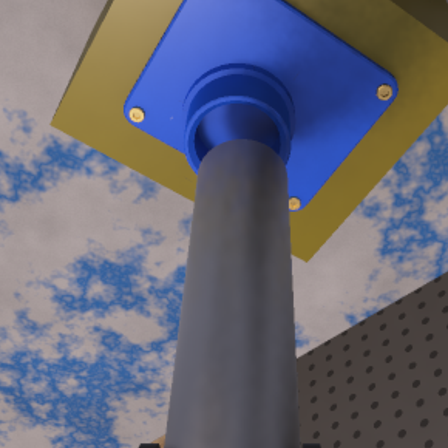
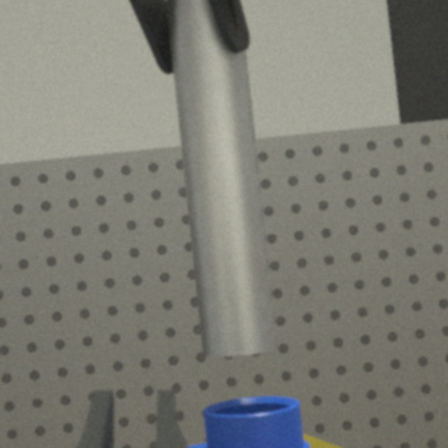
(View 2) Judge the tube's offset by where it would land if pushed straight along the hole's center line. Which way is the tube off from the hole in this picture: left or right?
left
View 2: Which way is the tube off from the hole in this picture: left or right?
left
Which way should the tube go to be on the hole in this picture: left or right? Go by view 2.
right
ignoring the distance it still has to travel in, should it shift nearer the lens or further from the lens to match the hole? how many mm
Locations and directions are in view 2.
nearer the lens, 1 mm
